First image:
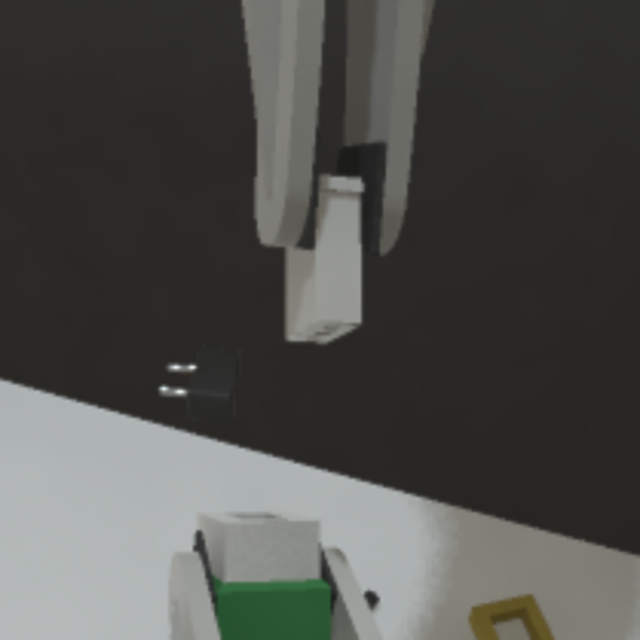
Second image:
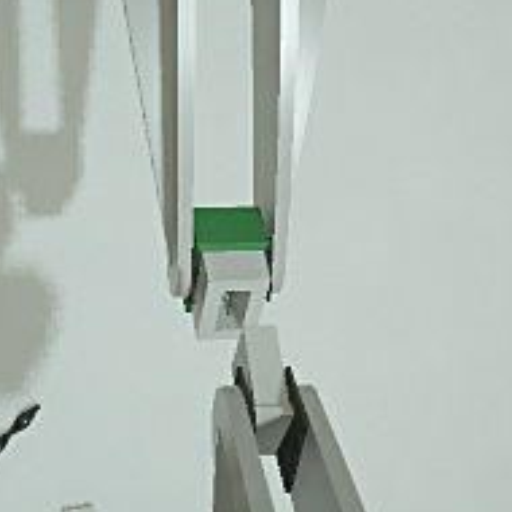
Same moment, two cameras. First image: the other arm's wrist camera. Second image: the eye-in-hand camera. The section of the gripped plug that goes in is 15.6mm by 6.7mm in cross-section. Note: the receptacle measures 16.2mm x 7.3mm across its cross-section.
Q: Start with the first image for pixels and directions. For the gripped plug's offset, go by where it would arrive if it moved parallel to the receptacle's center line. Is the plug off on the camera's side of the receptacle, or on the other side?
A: the camera's side

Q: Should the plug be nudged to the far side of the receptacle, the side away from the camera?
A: Yes

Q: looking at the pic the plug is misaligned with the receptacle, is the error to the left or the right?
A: to the right

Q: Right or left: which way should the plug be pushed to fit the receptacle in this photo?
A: It should be pushed to the left.

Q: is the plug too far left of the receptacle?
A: no

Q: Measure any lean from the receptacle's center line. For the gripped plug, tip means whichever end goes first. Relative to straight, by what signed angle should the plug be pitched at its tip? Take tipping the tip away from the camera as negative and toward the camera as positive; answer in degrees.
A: -3.0°
